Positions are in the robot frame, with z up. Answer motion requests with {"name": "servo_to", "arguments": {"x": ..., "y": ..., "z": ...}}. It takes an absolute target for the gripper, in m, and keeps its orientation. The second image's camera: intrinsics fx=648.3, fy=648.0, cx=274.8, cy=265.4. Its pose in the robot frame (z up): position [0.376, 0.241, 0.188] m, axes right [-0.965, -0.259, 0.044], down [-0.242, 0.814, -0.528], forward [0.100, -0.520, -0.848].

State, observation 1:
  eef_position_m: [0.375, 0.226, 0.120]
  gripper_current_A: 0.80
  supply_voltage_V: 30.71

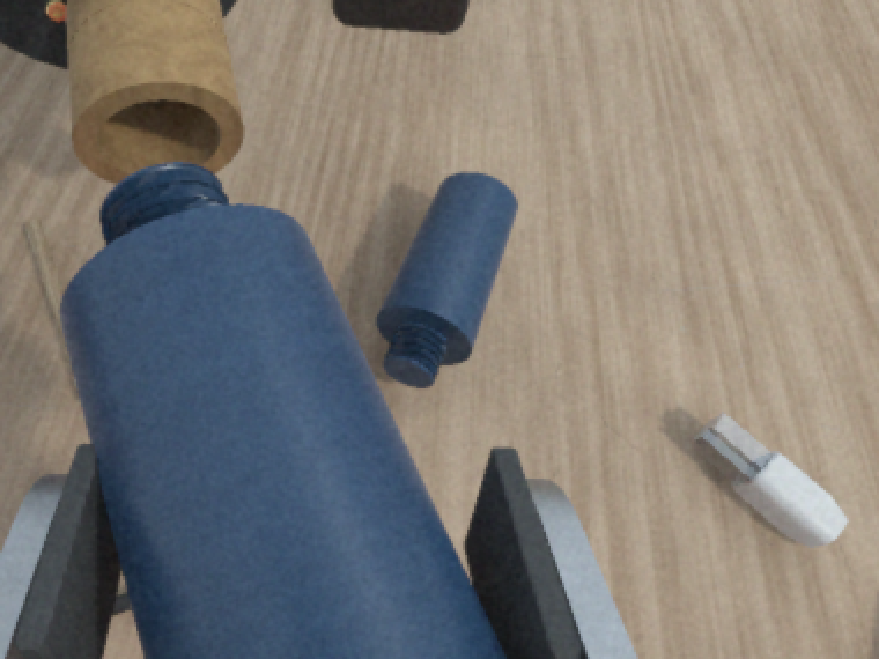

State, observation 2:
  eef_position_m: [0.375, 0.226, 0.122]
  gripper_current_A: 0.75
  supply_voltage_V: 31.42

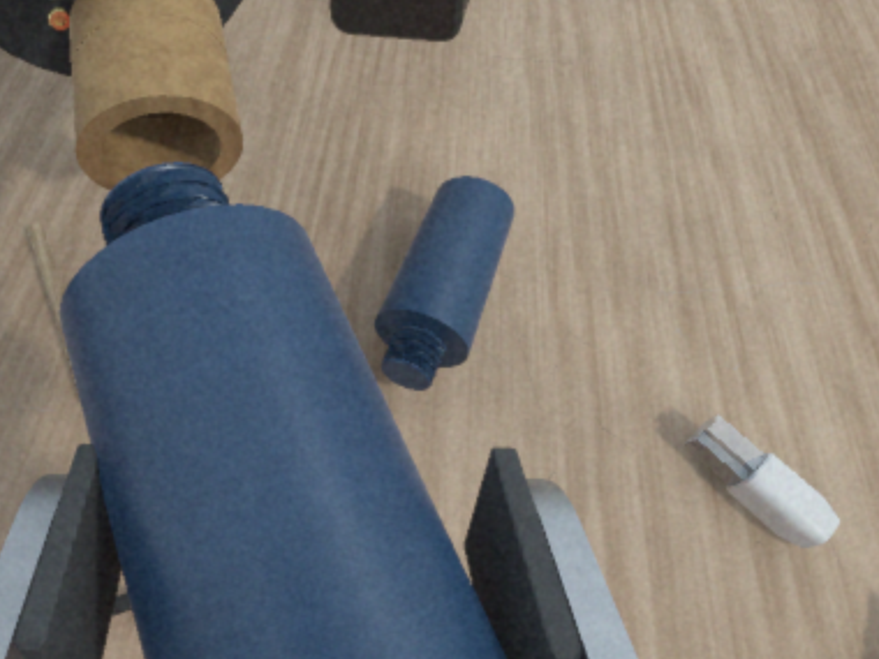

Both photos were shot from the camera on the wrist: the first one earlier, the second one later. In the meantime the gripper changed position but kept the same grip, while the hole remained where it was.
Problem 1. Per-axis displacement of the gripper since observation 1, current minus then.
[0.000, 0.000, 0.002]
